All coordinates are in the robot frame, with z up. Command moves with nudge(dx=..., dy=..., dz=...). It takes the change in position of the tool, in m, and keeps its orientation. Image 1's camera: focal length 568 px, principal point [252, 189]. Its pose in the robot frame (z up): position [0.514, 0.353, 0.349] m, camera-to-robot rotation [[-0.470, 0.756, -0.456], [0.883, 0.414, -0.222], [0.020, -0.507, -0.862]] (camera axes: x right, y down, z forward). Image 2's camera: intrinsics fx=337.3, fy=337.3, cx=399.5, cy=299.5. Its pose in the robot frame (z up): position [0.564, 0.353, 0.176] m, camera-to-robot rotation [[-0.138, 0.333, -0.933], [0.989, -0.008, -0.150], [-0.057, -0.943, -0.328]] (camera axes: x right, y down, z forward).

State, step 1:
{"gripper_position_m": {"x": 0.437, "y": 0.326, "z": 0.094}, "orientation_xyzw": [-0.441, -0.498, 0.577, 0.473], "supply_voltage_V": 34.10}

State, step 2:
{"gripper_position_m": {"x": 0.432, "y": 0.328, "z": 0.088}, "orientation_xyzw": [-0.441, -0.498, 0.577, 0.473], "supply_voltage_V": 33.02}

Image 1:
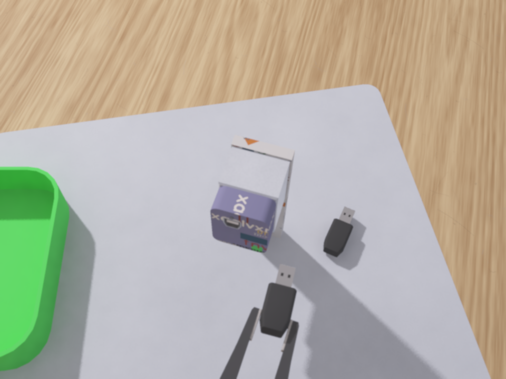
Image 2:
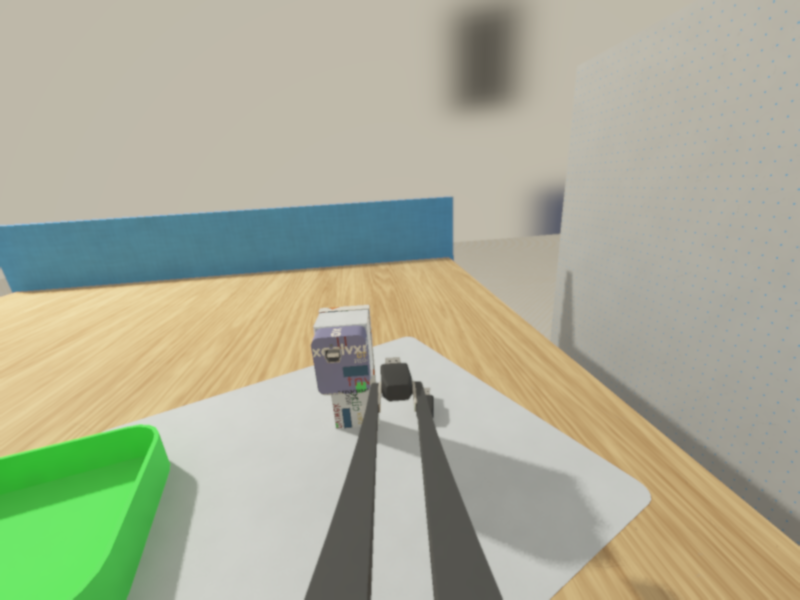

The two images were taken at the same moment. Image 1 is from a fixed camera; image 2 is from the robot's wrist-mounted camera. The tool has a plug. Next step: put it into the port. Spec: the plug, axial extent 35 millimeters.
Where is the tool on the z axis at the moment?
0.088 m
